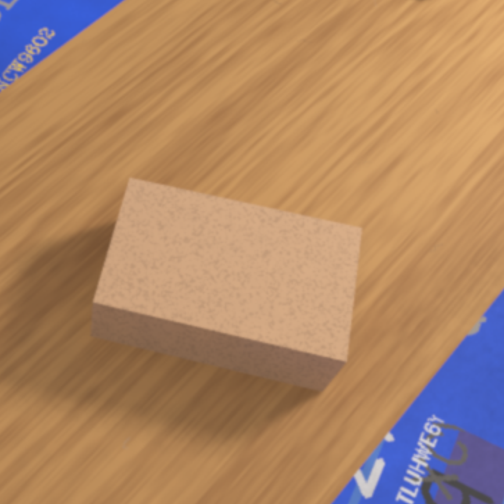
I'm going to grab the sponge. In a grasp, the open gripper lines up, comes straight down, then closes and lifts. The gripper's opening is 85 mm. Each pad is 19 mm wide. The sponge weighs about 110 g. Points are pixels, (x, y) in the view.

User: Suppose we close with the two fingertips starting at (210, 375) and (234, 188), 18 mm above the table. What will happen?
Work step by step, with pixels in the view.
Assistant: Way in: clear.
The fingers overlap it by 7 mm from their tips.
Width at the pads: 59 mm
Once gripped, the pads press on it head-on.
Weight: about 110 g
Center of mass: (224, 282), 1 mm horizontally from the middle of where it's gripped
The pads can hold that.
Answer: It's held firmly, and lifts cleanly.
